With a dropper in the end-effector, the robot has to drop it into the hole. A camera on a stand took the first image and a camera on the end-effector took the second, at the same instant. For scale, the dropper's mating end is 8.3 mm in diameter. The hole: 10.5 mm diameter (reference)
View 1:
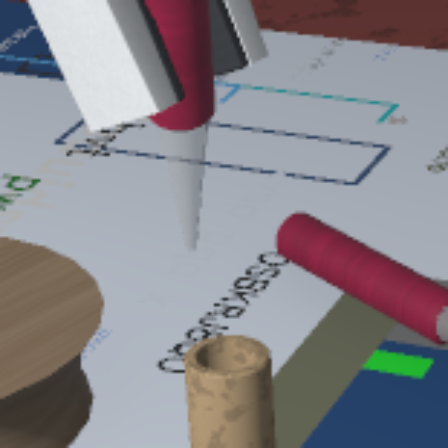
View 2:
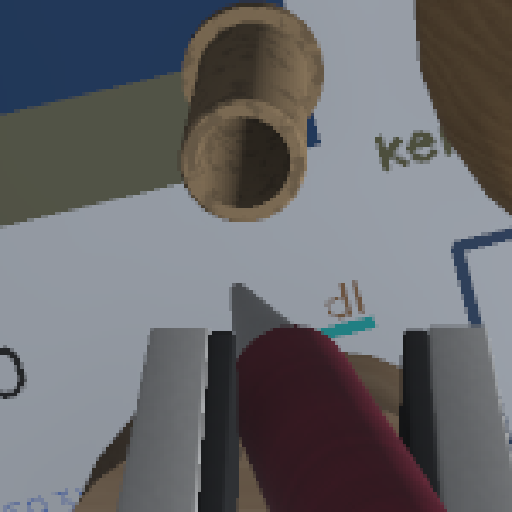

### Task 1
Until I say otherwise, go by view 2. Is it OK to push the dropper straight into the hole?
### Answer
No. Tilt the dropper's tail end 10.4° left and 11.5° away from the camera, pivoting on its tip. Shift the dropper 0.9 mm left and 5.8 mm towards the camera. Then push it straight in.
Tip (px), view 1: (191, 247)
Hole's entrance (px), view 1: (227, 354)
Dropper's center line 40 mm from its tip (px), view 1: (176, 45)
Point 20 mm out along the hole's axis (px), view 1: (220, 244)
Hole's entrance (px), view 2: (242, 162)
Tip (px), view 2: (237, 291)
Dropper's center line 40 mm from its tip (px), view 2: (319, 445)
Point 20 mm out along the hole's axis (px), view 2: (233, 243)
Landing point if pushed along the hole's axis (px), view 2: (245, 213)
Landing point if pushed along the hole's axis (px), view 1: (198, 346)

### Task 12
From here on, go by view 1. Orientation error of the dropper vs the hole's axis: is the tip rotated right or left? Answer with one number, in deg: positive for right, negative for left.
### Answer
-0.1

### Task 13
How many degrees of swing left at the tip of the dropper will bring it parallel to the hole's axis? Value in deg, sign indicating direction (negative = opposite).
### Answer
-0.1
